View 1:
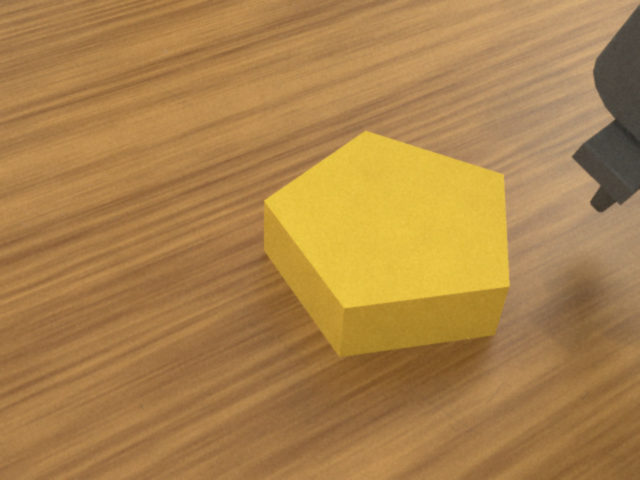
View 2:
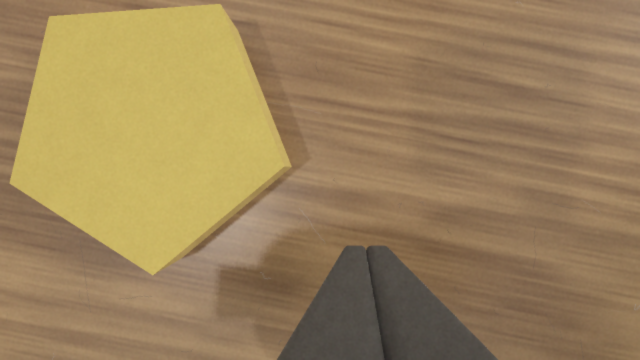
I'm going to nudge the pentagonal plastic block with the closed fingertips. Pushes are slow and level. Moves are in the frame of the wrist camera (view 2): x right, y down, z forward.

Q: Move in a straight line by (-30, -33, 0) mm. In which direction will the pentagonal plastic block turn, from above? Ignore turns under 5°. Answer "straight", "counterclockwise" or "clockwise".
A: counterclockwise
